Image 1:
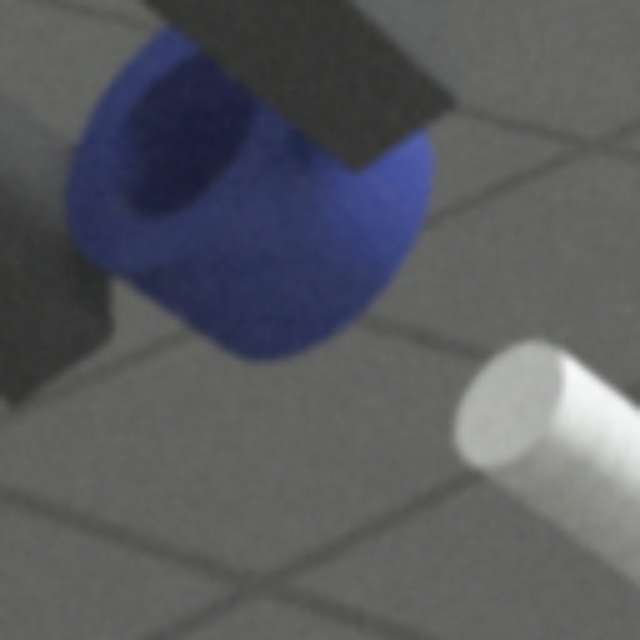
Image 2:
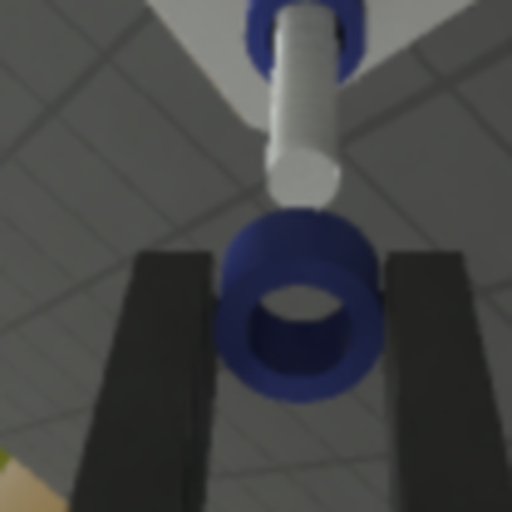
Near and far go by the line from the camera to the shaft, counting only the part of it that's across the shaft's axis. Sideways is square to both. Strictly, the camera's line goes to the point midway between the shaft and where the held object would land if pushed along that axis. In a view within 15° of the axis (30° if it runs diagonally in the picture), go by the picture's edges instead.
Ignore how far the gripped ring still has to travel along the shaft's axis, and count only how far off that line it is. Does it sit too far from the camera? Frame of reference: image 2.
Yes.

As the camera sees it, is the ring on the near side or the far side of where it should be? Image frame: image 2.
the far side

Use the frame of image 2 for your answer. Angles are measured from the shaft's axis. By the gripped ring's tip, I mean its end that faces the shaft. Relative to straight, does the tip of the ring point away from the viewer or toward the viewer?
away

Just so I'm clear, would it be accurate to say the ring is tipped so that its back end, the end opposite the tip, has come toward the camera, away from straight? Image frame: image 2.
Yes

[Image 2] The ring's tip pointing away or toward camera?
away
